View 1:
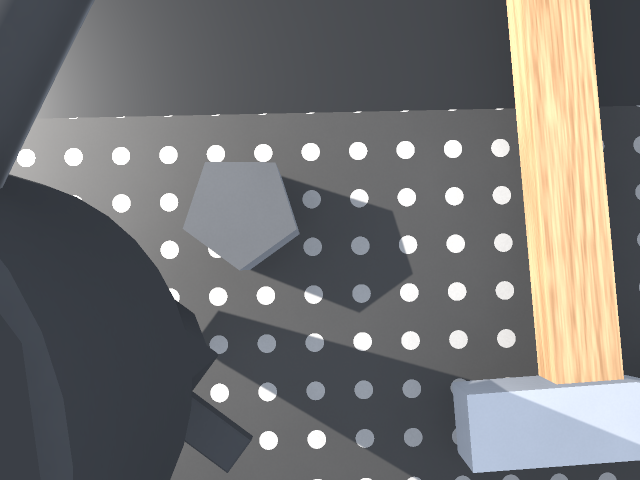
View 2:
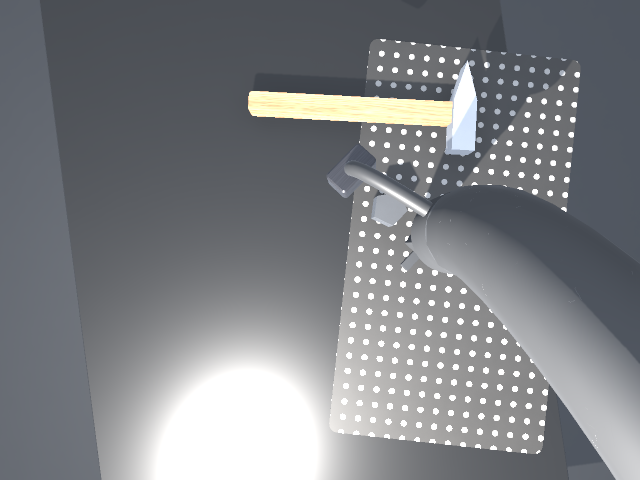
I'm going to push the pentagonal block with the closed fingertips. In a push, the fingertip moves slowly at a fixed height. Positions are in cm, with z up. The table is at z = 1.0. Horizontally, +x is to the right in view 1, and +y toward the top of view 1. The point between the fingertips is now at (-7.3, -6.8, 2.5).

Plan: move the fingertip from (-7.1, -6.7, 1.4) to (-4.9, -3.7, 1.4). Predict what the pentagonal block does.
It slides along with almost no turn.
